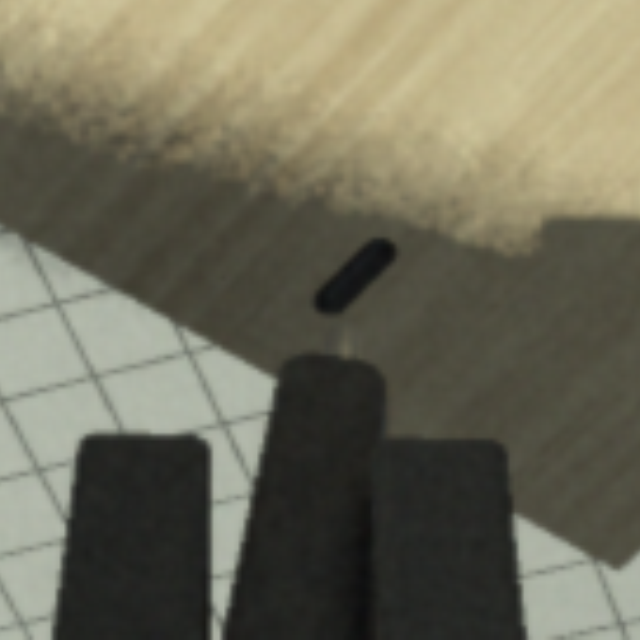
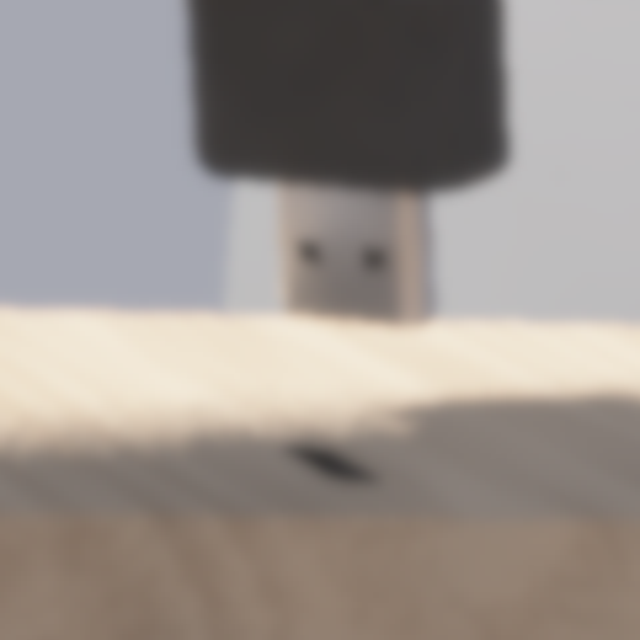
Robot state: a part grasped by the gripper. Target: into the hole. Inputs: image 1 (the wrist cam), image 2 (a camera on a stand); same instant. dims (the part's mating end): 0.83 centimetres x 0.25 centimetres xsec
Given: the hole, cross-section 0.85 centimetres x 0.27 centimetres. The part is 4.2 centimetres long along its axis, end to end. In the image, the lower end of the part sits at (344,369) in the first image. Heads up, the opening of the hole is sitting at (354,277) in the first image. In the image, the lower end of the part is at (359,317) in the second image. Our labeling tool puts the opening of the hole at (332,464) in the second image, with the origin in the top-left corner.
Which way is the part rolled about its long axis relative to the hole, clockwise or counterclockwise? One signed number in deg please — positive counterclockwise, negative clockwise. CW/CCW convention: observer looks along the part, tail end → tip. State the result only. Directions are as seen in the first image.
+35.8
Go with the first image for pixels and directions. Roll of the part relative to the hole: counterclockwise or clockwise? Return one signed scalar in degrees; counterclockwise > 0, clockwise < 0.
+35.8
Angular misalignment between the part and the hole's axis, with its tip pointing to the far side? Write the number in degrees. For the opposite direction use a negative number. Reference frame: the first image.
+5.1
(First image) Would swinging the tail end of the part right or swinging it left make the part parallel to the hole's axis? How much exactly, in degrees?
right, 7.5°
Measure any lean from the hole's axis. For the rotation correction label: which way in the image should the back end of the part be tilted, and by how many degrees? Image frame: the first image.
Right, 7.5°
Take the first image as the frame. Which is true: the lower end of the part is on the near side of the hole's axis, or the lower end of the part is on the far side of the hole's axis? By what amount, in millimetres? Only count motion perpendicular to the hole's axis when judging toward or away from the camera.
far side, 1.2 mm
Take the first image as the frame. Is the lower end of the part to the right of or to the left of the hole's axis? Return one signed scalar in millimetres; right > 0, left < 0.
-0.9
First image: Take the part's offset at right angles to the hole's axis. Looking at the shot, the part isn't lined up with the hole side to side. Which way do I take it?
Right
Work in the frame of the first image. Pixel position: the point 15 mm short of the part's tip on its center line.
(315,537)
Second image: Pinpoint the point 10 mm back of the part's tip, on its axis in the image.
(349,110)
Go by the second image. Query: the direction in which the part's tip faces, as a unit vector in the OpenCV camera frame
[0.05, 0.96, 0.29]
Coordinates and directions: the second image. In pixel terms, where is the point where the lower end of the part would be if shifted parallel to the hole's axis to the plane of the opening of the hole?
(344,471)
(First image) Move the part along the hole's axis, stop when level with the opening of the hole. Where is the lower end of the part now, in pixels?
(342,290)
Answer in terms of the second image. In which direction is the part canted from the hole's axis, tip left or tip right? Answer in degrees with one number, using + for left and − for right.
-8.1
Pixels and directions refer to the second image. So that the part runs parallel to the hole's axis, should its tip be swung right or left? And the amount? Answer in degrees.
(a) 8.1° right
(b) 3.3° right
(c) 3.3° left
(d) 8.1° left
d
